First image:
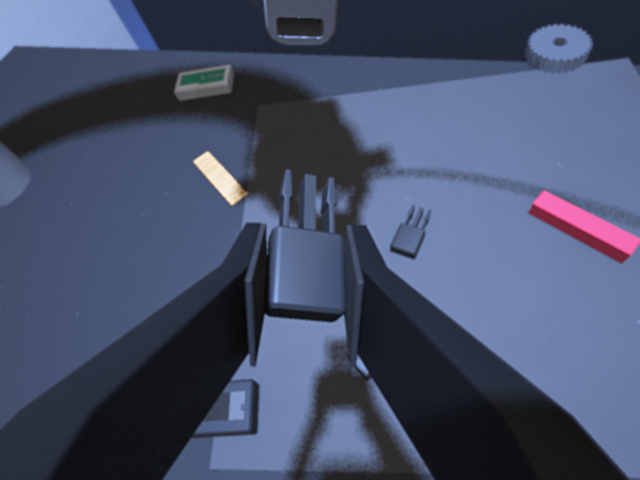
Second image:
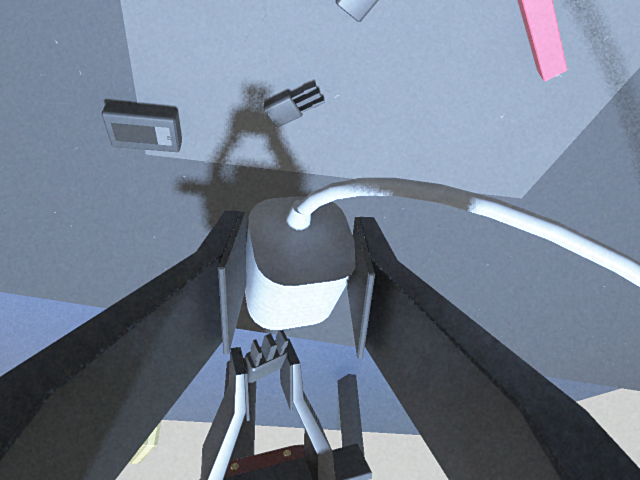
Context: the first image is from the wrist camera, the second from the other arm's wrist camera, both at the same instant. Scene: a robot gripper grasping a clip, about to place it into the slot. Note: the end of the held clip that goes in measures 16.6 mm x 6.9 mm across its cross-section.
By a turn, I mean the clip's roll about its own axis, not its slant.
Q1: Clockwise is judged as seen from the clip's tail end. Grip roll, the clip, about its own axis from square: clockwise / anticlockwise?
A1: Clockwise

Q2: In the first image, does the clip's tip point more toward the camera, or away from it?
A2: Away
